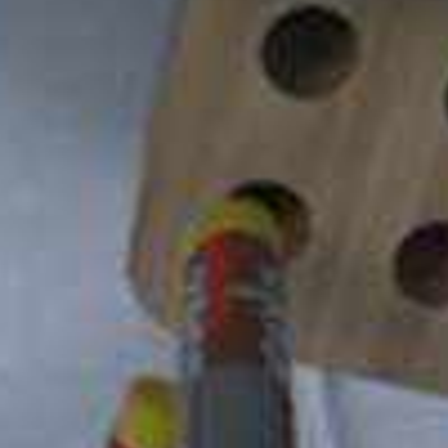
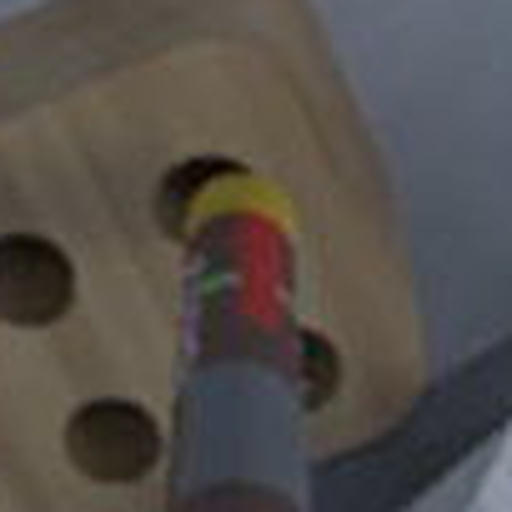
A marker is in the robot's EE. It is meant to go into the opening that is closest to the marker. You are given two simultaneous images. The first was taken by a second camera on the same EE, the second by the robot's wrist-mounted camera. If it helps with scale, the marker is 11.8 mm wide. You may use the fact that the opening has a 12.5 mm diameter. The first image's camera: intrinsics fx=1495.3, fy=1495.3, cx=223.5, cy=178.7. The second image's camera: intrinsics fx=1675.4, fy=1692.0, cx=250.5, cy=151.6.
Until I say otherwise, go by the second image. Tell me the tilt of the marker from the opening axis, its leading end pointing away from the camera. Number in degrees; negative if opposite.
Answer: 0
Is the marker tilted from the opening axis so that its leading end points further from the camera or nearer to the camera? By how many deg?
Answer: 0°
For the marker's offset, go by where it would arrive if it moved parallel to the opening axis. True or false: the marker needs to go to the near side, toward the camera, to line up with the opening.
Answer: False
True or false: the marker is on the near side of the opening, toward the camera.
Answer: True
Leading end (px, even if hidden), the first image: [233, 238]
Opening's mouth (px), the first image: [262, 225]
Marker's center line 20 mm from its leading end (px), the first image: [234, 312]
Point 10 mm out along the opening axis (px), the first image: [264, 259]
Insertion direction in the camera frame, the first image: [0.00, -0.38, 0.92]
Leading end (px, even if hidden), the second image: [240, 219]
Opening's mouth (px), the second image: [208, 206]
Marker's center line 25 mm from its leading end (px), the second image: [238, 327]
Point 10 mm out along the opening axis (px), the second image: [205, 243]
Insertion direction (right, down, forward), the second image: [0.00, -0.38, 0.92]
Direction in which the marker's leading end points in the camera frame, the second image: [0.00, -0.38, 0.92]
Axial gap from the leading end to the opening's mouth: 6.7 mm
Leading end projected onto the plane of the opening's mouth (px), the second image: [240, 195]
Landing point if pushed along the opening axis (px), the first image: [233, 217]
